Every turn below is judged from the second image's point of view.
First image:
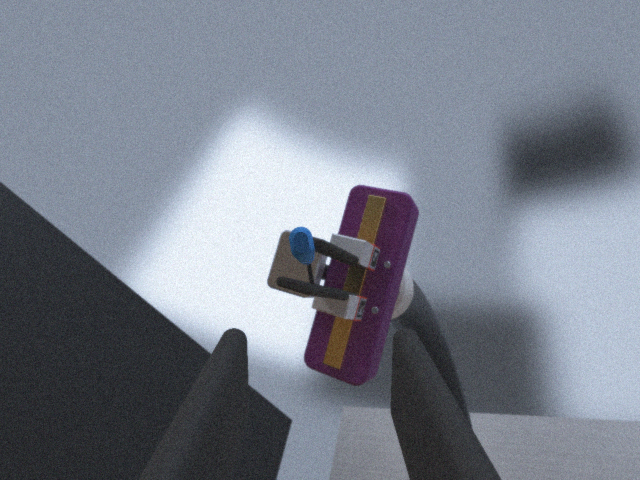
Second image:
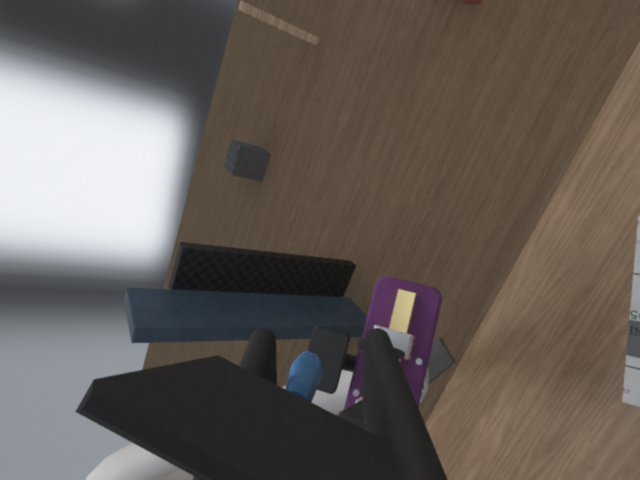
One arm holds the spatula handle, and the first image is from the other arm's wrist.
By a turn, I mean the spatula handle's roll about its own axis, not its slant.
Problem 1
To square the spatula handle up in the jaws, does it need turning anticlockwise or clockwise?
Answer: Anticlockwise
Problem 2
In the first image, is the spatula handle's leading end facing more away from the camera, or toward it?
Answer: Toward
